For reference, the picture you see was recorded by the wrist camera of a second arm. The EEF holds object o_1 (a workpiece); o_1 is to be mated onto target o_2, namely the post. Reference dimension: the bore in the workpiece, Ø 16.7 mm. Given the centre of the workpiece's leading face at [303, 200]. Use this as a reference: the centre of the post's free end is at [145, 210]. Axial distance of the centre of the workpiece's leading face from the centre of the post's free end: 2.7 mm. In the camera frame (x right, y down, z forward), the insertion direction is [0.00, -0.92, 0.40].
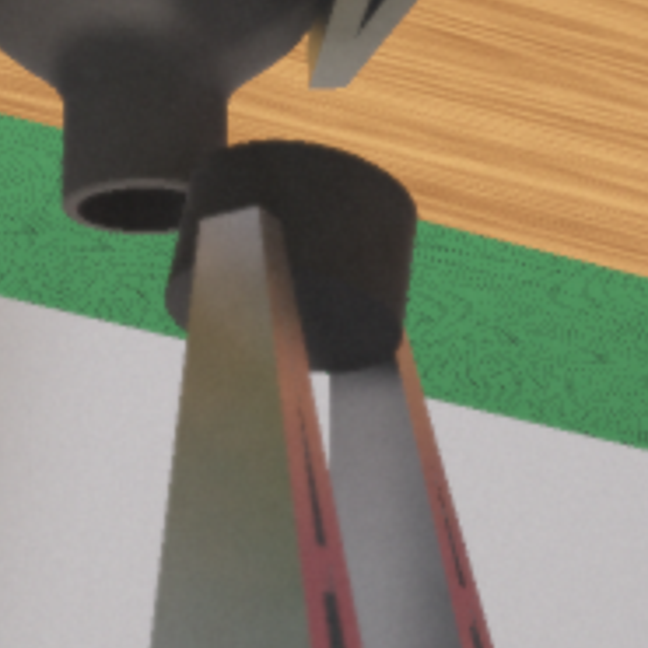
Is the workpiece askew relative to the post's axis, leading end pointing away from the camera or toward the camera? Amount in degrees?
away, 11.1°

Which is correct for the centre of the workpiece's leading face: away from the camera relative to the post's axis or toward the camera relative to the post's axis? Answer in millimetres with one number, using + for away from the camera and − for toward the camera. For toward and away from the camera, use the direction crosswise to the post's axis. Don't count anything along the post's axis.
-10.1

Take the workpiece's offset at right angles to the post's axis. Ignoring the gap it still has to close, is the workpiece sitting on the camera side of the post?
Yes

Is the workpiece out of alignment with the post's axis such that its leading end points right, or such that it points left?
right

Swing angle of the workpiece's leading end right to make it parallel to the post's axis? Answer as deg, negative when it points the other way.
-11.3

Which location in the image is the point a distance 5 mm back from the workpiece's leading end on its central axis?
[293, 252]

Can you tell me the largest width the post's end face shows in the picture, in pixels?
168 px

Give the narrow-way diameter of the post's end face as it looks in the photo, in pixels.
54 px

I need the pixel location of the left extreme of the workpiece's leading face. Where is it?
[190, 182]

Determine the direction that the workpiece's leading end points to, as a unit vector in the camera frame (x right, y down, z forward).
[0.20, -0.81, 0.55]

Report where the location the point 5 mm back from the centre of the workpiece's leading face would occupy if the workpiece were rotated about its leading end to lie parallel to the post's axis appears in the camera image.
[305, 257]

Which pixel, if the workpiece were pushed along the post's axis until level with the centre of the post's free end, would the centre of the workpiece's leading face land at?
[301, 170]
